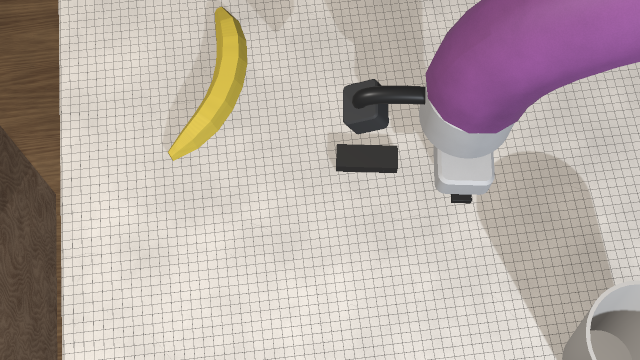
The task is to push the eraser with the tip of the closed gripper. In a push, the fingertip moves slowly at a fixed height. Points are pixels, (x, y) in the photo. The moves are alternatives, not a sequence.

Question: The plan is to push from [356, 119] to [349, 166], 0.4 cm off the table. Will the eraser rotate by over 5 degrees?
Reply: Yes.

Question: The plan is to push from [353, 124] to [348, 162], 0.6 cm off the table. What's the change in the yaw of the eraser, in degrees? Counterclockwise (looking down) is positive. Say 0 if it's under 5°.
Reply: 40

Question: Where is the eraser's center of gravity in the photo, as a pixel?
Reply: [366, 158]

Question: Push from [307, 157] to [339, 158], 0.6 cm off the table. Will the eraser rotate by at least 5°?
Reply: No

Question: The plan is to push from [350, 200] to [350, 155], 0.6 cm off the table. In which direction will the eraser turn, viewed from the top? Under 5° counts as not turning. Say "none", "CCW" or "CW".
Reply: CW

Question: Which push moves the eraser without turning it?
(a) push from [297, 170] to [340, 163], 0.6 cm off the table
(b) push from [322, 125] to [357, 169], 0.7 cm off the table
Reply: (a)
